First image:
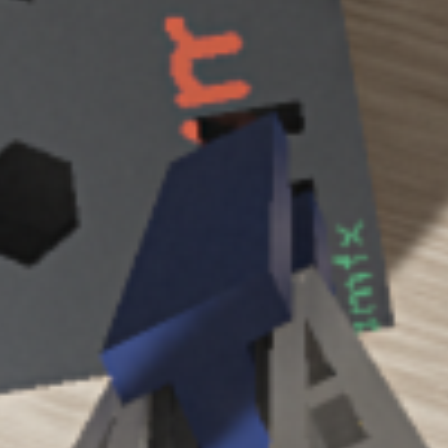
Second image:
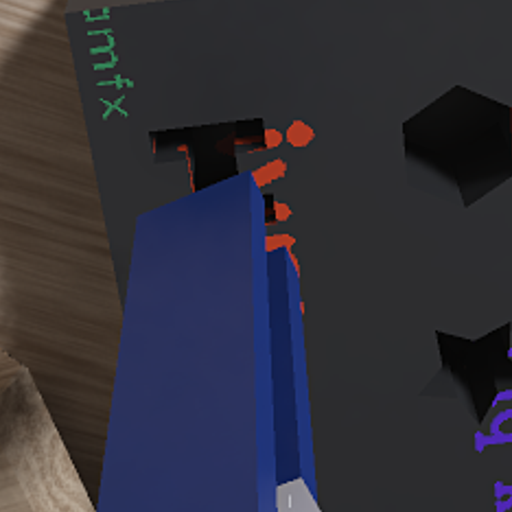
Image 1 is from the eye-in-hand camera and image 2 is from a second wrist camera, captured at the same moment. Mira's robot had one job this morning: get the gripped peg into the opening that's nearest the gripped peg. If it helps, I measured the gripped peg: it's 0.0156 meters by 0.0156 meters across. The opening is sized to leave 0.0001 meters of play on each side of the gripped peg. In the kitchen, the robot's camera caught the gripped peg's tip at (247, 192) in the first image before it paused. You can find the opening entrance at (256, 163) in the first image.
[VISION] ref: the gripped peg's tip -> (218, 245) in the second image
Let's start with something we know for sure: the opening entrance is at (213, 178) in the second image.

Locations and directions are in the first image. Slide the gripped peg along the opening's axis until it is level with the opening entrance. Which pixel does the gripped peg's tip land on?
(250, 160)
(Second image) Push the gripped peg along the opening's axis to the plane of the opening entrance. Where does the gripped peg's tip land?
(219, 182)
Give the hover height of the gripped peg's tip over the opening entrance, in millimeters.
21.9 mm
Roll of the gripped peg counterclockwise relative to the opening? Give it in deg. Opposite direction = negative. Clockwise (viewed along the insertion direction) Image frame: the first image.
16
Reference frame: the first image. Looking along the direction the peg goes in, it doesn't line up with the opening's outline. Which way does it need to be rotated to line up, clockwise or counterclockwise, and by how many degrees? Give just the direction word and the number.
clockwise 16
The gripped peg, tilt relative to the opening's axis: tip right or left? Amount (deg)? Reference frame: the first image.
0°
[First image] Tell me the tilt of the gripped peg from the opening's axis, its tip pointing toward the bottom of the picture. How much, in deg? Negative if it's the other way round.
0
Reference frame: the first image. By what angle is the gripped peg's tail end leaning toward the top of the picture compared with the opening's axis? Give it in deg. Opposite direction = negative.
0
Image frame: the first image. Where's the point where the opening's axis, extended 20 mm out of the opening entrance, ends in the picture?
(253, 193)
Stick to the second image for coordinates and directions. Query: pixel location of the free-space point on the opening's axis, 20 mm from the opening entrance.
(212, 235)
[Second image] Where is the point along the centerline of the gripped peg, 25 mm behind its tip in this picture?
(217, 332)
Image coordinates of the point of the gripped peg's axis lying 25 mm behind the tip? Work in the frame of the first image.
(242, 239)
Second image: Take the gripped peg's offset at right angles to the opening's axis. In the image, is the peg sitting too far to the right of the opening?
Yes
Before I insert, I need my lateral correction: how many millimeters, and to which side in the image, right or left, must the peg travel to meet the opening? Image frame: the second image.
0.8 mm, left
